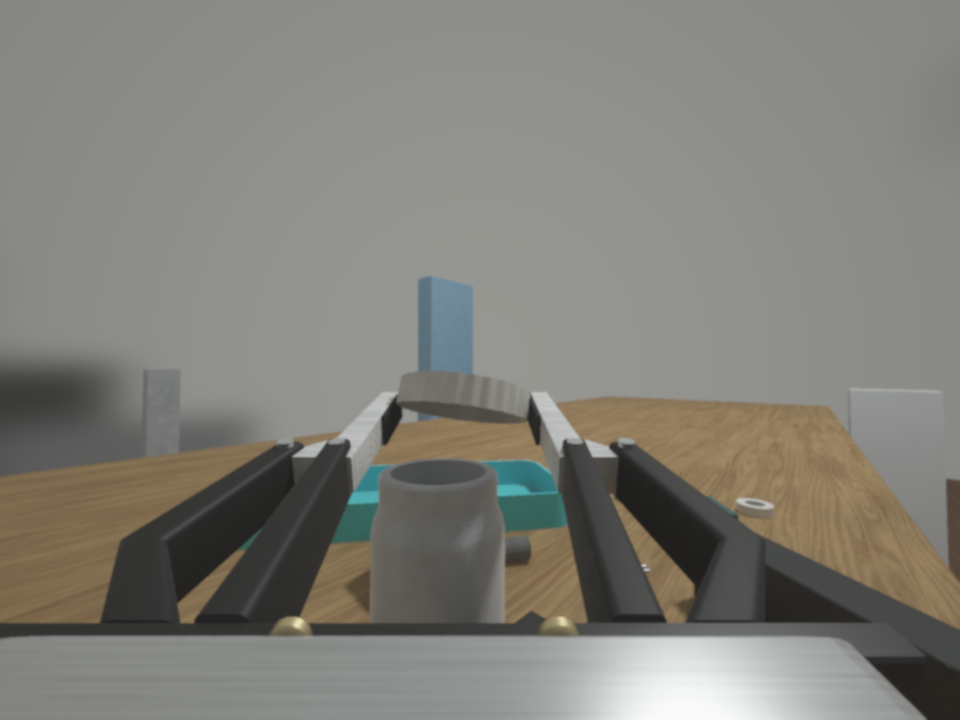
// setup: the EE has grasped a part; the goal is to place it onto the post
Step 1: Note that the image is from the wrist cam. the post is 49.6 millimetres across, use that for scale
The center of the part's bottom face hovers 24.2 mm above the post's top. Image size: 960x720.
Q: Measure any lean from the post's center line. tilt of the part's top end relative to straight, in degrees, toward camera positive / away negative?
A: -13.1°
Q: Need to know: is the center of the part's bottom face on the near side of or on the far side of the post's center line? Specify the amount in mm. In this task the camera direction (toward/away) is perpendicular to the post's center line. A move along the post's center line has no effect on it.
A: 0.7 mm to the far side
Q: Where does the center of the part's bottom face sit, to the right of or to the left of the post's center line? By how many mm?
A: 9.8 mm right
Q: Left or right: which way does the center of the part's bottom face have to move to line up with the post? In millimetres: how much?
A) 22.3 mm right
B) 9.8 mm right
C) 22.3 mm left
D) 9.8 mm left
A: D
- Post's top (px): (438, 471)
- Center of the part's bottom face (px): (462, 413)
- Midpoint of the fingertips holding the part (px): (464, 404)
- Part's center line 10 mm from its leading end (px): (465, 390)
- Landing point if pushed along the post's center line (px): (461, 470)
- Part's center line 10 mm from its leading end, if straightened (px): (462, 390)
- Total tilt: 15.3 degrees
